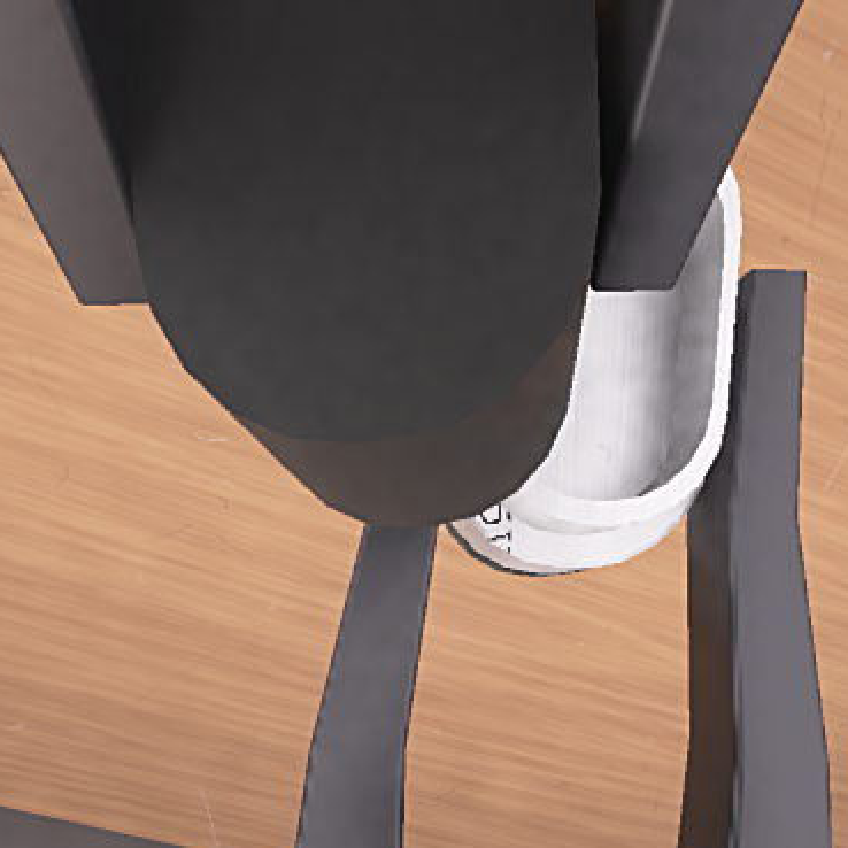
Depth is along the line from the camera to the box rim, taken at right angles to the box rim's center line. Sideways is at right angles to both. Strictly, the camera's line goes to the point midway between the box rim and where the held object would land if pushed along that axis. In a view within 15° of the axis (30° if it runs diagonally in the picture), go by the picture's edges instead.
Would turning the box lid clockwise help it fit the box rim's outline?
Yes.
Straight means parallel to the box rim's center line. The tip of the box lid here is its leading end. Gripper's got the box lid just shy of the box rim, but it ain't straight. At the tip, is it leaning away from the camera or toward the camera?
Toward
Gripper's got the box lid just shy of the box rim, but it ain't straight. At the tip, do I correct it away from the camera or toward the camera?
Away
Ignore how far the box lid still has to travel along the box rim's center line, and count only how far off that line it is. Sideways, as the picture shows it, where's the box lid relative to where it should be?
Too far left
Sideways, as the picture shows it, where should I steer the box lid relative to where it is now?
Further right
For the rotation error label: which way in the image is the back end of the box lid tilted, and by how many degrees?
Left, 9°
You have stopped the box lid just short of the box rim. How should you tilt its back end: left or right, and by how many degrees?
Right, 9°
